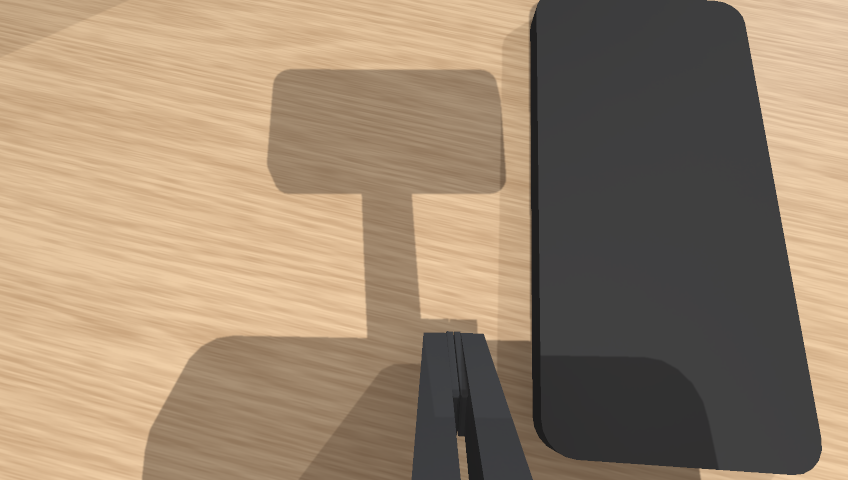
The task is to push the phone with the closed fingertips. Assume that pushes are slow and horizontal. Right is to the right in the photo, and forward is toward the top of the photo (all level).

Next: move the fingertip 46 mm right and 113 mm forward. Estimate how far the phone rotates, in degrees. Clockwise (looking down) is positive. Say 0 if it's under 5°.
11

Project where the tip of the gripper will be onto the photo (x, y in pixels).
(572, 32)

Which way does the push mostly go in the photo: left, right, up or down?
up

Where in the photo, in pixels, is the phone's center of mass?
(650, 198)

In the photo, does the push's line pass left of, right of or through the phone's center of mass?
Left of it

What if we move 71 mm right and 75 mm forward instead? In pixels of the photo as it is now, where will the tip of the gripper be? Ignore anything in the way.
(655, 123)
